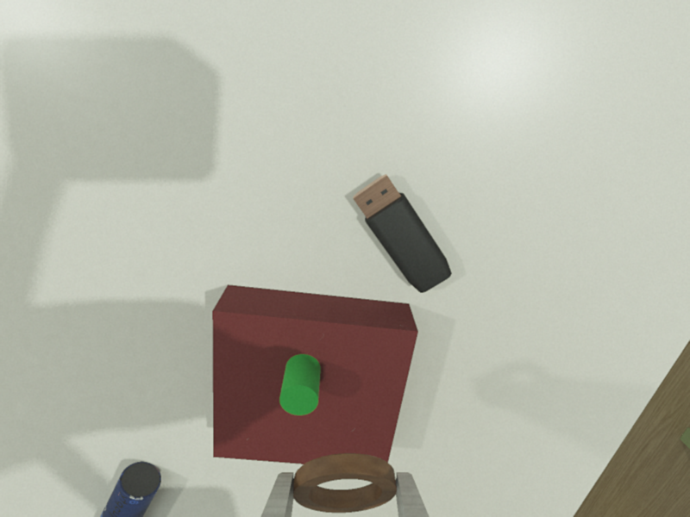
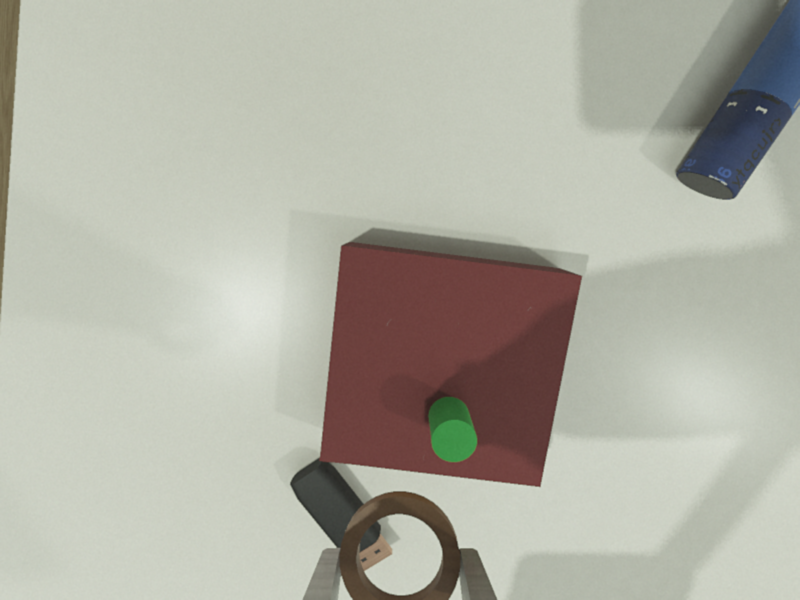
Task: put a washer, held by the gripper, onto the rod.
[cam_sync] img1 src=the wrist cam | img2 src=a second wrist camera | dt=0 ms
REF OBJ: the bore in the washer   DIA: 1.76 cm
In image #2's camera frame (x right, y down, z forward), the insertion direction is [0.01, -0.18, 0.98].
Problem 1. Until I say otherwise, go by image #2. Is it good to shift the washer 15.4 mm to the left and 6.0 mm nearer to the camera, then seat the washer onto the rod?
No. That move goes the wrong way. Swing the washer's tail end 17° further from the camera, pivoting on its leading end. Shift the washer 15.4 mm to the right and 6.0 mm nearer to the camera. Then guide it straight on.
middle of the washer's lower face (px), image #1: [344, 475]
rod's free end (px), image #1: [298, 400]
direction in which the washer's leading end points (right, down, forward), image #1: [-0.04, -0.64, 0.77]
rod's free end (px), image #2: [454, 441]
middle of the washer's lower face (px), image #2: [400, 550]
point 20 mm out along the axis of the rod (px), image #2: [463, 481]
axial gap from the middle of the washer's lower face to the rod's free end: 34.0 mm
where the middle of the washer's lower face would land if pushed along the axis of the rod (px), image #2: [401, 465]
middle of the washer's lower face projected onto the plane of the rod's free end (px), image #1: [343, 382]
